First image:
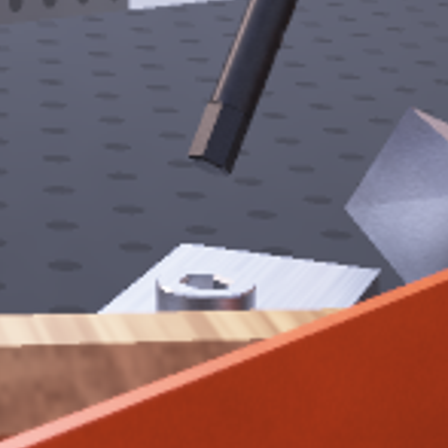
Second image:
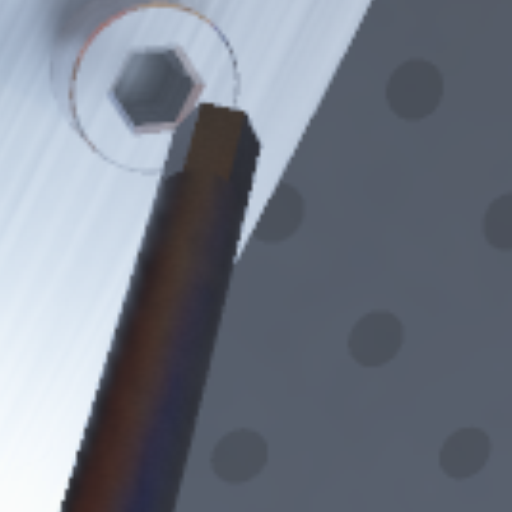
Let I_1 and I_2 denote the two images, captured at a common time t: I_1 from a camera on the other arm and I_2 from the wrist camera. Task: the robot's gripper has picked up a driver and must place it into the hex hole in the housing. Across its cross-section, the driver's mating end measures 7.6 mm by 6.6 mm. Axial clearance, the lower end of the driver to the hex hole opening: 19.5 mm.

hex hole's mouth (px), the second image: (156, 89)
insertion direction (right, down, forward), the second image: [-0.16, -0.37, 0.92]

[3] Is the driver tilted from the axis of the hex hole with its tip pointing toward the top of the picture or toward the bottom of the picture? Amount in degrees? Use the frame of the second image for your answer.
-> up, 23°

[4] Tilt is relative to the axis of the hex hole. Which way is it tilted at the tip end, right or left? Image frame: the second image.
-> right

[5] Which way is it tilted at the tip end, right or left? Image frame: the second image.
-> right

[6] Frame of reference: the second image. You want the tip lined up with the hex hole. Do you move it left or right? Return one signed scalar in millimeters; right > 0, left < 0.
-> -0.1
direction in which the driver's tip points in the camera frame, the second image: [0.27, -0.69, 0.67]
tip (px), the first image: (208, 167)

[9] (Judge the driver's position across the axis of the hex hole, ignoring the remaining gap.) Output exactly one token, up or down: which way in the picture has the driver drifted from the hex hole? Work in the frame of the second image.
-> up

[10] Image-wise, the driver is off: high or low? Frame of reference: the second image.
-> High
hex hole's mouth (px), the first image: (206, 281)
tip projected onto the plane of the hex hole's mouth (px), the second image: (158, 82)

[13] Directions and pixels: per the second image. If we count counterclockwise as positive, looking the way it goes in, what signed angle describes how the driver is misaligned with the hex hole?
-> -8°

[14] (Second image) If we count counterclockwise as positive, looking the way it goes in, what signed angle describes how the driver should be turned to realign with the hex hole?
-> 8°
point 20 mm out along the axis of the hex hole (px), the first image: (208, 163)
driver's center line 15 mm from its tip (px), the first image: (240, 84)
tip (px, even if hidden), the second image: (219, 133)
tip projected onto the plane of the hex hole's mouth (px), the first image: (206, 282)
